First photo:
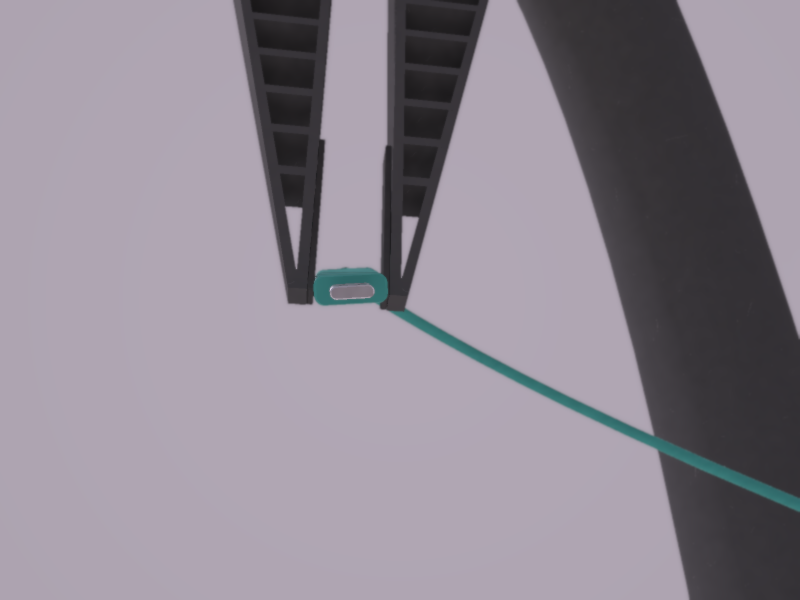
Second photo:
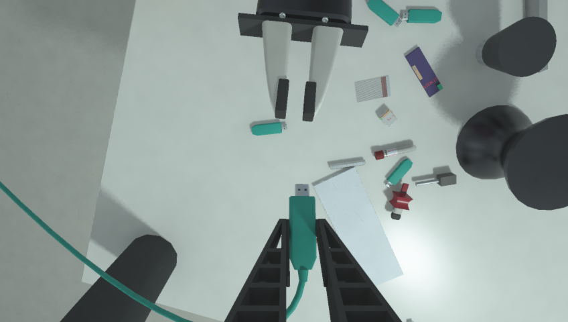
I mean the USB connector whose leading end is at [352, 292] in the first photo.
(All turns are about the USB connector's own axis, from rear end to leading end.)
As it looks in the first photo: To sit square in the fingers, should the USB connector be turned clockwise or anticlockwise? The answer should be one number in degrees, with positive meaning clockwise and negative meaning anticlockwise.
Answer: +7
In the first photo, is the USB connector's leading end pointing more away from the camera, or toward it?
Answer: Toward
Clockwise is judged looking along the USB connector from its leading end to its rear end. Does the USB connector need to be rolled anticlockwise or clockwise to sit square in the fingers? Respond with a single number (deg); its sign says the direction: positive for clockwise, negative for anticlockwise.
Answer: +7
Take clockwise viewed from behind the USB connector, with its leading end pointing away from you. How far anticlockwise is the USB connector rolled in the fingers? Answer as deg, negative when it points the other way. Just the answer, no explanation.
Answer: -7
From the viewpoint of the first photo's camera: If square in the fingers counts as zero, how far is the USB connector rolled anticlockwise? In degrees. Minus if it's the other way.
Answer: +7
